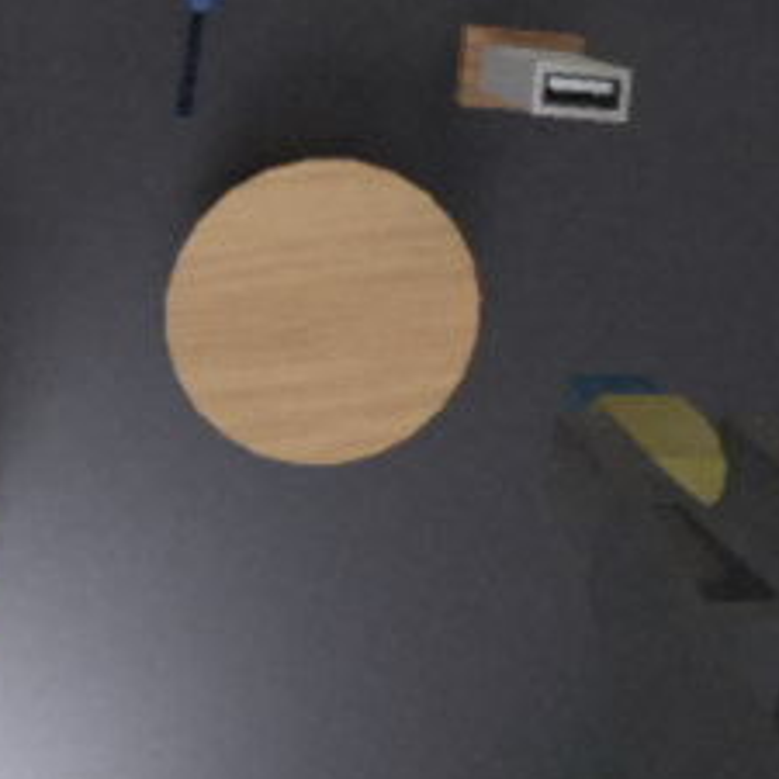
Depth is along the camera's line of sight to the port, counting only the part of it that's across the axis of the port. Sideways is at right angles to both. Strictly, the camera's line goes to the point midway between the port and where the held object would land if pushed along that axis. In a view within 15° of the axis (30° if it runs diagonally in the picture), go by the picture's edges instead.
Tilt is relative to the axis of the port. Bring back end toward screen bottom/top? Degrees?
Toward screen top, 2°
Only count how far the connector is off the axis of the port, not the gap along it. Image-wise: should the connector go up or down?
Up
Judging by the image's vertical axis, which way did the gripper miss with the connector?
Down
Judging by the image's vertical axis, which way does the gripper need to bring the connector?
Up
